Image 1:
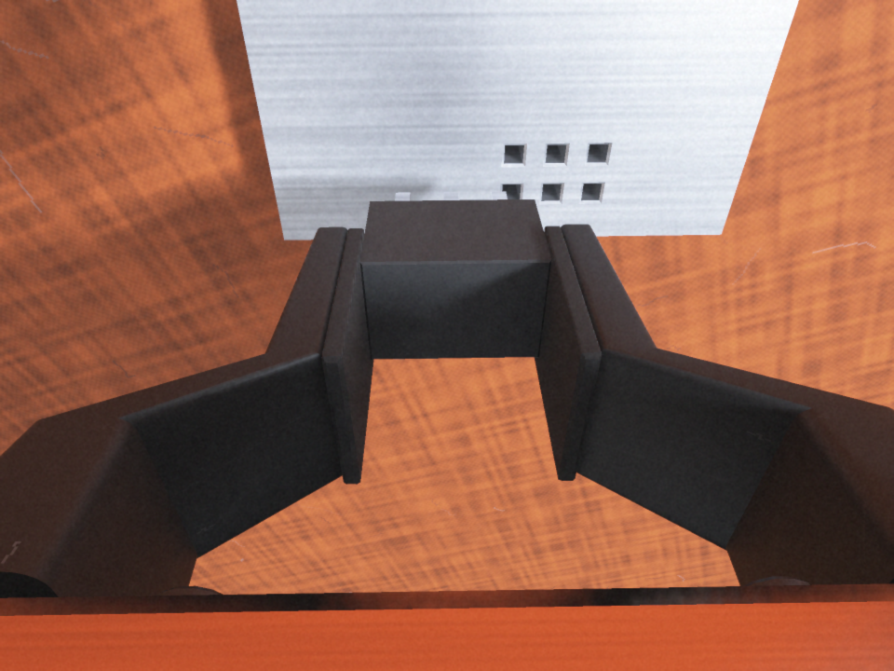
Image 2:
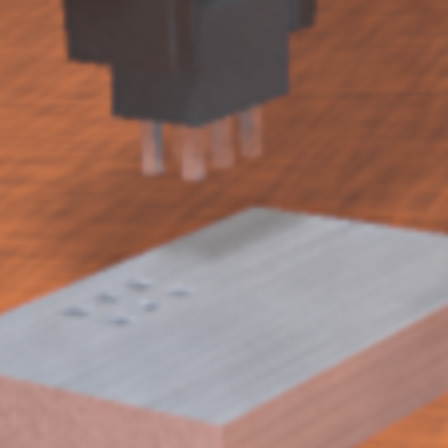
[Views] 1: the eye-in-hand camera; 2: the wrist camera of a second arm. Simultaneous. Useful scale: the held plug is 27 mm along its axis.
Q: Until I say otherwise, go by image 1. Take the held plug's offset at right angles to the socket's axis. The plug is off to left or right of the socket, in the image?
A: Left

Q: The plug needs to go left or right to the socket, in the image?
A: Right

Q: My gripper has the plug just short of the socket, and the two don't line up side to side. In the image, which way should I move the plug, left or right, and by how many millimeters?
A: Right, 19.9 mm
